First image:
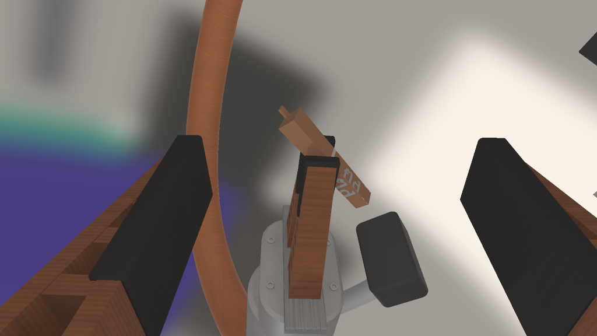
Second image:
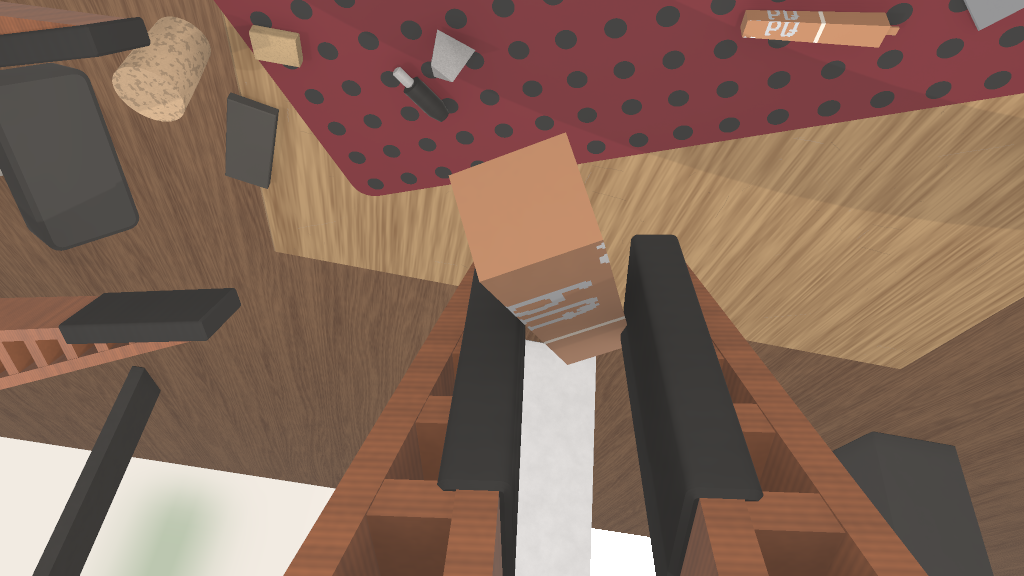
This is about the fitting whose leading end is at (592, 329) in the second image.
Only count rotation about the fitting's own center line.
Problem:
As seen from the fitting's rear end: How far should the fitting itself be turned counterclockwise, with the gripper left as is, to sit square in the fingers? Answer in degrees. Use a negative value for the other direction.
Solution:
-18
